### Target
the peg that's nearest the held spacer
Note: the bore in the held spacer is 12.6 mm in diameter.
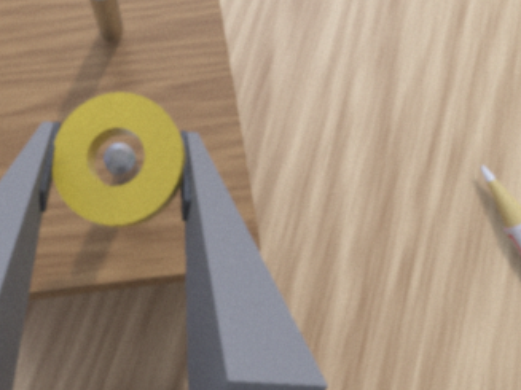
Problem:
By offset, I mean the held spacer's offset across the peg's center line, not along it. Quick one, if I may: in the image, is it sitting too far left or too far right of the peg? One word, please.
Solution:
right
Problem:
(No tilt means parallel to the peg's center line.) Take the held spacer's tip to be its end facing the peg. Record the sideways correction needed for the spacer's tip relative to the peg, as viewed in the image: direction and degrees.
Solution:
Left, 9°
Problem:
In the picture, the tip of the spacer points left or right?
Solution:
right
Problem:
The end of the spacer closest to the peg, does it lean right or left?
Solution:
It leans right.
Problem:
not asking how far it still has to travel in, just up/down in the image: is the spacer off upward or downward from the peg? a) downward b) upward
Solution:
a
